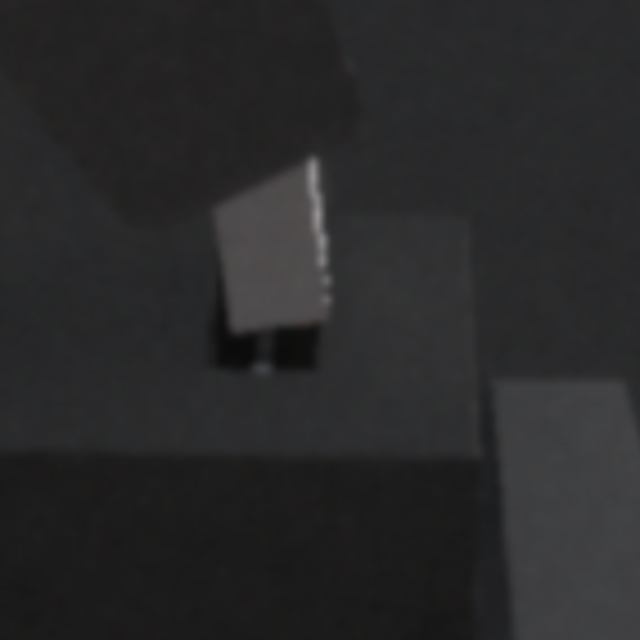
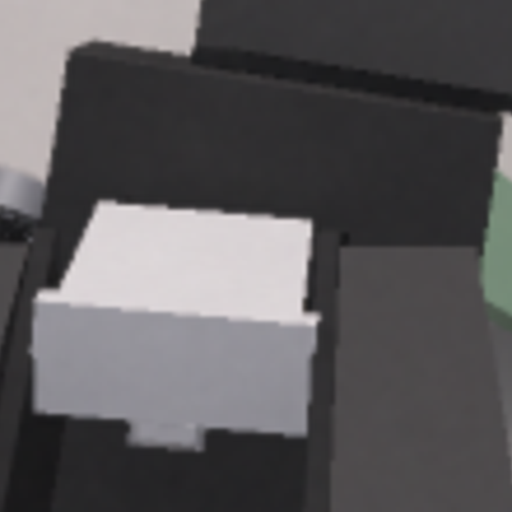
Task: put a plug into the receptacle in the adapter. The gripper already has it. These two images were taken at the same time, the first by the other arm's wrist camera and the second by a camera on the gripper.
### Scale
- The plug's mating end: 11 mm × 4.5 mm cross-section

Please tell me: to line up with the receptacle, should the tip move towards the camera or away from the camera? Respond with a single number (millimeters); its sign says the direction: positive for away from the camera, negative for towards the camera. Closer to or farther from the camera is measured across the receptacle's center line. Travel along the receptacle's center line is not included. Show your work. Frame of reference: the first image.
Tip at [277, 273], receptacle at [265, 308]
Gap along the axis ≈ 1.1 mm
Pushed straight in, it lands at [277, 293]
Its miss has a component of 15.1 px away from the camera
Scale that way ≈ 10.2 px/mm
Offset = 15.1 / 10.2 = 1.5 mm
Answer: -1.5

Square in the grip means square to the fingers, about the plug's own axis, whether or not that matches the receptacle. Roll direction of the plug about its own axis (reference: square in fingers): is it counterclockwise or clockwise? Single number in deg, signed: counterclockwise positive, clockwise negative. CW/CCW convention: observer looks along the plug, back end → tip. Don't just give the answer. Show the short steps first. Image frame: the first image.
Across its tip, its midline runs from [230, 279] to [324, 267]
Square in the fingers, that would run from [230, 281] to [324, 265]
So it's rolled about 5° clockwise
Answer: -5

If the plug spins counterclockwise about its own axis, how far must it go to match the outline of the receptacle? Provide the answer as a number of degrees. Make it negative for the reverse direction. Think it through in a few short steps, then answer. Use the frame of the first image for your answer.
Across its tip, its midline runs from [230, 279] to [324, 267]
Matched to the receptacle, that would run from [230, 278] to [324, 269]
So it's rolled about 4° counterclockwise
Answer: -4
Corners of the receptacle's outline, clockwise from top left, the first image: [216, 249], [322, 251], [317, 372], [202, 370]
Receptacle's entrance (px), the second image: [230, 265]
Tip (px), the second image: [202, 253]
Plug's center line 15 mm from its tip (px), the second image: [183, 325]
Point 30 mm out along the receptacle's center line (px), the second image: [201, 340]
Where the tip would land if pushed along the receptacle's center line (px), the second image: [203, 251]

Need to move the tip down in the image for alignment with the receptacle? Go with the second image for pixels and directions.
Yes

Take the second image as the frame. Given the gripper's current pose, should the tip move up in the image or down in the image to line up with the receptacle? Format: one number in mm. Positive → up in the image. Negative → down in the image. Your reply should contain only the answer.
-0.8

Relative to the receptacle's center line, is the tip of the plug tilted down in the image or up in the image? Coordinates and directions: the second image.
Up
